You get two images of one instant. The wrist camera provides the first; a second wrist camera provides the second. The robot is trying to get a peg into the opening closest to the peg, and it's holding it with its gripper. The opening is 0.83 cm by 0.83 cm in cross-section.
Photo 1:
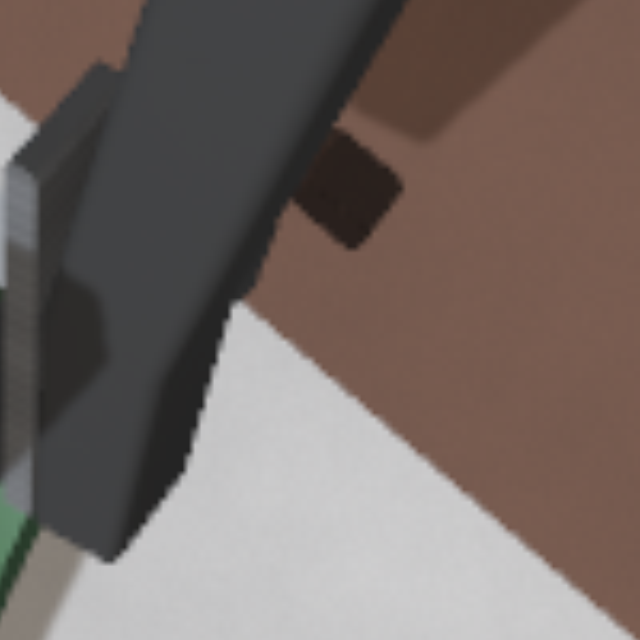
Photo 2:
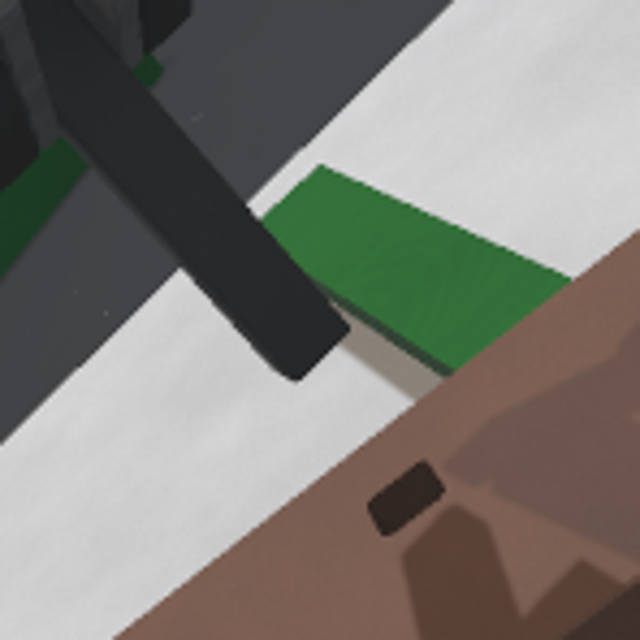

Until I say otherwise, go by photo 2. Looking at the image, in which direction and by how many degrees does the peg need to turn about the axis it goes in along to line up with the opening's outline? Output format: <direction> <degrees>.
clockwise 14
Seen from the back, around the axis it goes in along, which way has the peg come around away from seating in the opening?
Counterclockwise
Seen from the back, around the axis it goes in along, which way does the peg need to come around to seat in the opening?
Clockwise
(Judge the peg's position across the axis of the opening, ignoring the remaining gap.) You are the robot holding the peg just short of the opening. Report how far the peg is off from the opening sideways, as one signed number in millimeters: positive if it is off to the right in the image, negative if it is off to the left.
+2.7 mm
